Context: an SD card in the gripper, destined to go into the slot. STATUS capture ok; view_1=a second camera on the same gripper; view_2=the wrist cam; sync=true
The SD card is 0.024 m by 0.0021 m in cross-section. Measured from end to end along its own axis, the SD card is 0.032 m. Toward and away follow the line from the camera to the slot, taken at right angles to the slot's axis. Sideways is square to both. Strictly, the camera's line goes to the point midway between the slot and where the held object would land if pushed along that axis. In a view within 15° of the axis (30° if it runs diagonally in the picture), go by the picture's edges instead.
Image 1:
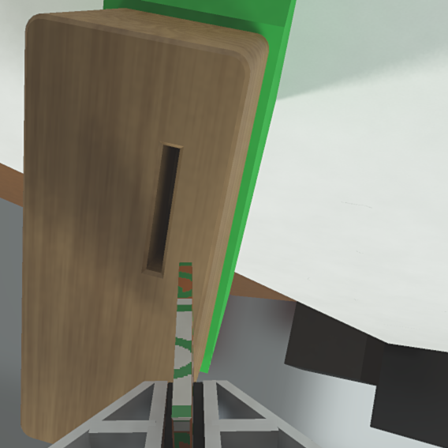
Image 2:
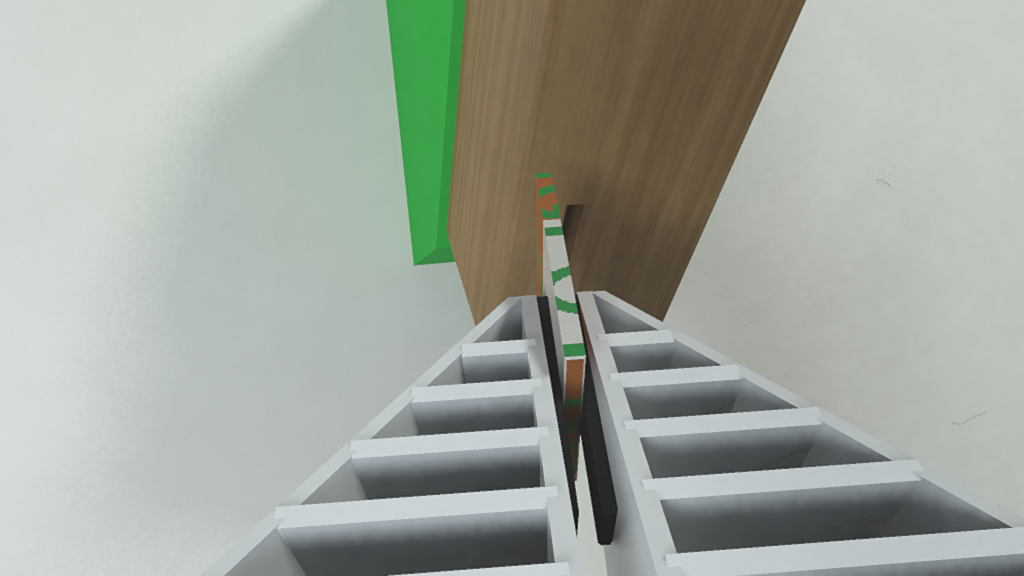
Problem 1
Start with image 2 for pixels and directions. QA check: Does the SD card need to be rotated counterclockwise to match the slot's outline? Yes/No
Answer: No

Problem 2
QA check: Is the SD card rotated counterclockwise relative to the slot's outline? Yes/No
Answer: Yes

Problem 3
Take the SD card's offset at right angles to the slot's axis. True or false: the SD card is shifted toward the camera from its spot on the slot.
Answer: True

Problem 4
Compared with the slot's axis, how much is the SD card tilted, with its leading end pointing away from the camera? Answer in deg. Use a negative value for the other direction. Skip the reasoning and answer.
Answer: +7

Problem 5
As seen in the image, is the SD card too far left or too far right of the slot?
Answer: Too far left

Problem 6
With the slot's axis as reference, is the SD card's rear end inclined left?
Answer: Yes

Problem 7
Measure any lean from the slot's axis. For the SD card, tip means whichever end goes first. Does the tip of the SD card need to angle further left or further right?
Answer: Further left
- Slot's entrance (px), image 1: (161, 213)
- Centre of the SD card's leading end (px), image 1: (187, 321)
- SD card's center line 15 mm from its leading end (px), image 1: (185, 385)
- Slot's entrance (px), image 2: (562, 263)
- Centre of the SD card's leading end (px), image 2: (543, 241)
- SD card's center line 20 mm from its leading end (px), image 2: (559, 345)
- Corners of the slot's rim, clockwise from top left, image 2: (568, 207), (586, 206), (557, 311), (542, 312)
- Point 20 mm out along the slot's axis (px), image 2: (603, 351)
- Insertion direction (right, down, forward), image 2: [-0.27, -0.70, 0.66]
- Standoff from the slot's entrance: 9.5 mm
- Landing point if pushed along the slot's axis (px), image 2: (525, 201)
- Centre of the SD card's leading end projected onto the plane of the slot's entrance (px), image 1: (197, 292)
